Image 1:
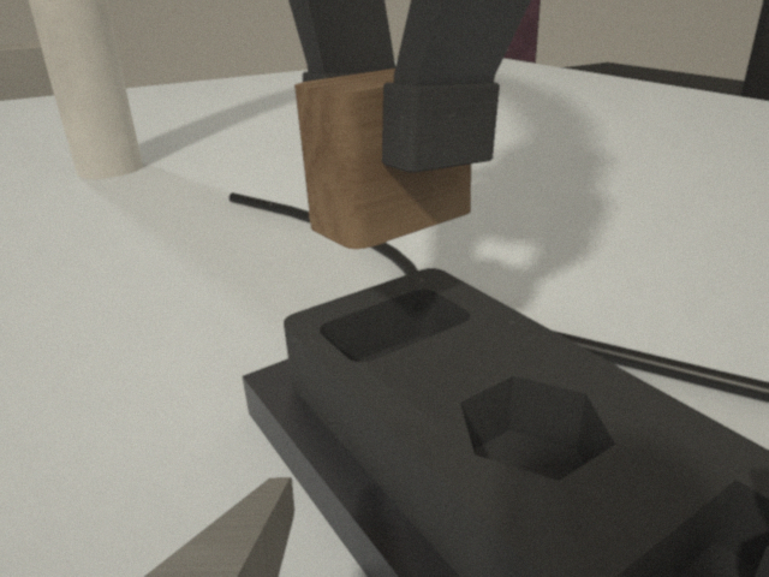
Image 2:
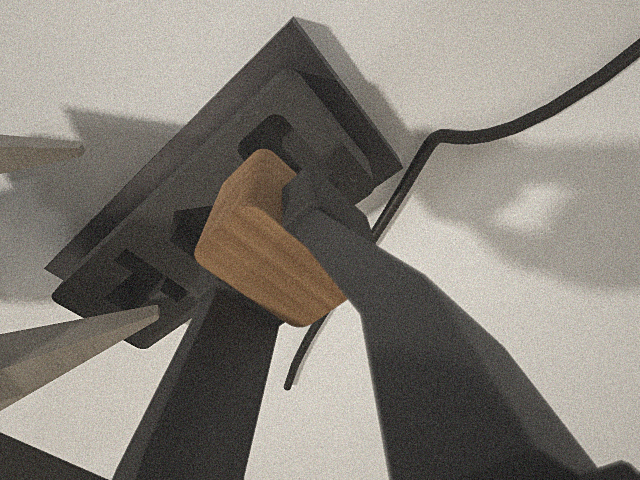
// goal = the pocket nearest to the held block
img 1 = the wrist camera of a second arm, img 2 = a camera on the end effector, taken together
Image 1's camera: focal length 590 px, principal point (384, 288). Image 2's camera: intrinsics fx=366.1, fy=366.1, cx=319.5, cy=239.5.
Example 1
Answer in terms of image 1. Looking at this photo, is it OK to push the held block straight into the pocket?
Not yet. Roll the held block 3.2 deg clockwise, as seen from its rear end. Then guide it straight in.

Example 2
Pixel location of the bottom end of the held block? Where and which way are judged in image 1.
(392, 218)

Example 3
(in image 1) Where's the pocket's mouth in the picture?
(395, 322)

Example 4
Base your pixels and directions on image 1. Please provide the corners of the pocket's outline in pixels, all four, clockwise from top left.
(312, 327), (426, 286), (477, 317), (357, 366)

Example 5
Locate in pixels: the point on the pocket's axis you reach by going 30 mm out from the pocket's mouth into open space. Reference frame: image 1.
(392, 220)

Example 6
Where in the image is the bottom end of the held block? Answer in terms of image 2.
(284, 206)

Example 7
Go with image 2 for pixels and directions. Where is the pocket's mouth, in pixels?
(289, 166)

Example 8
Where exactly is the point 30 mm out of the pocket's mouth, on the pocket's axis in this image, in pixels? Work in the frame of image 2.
(284, 206)

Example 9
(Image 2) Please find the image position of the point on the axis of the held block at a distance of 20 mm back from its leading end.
(280, 242)

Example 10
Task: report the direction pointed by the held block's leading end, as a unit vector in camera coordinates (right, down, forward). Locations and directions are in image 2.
[-0.03, -0.58, 0.82]

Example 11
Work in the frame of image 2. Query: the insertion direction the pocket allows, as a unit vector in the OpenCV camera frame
[-0.01, -0.59, 0.81]

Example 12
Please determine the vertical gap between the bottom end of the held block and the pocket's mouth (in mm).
30

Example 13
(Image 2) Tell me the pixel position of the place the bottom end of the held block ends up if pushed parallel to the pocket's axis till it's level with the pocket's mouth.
(289, 166)

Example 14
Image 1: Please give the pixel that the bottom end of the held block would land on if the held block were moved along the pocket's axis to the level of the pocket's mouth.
(395, 322)
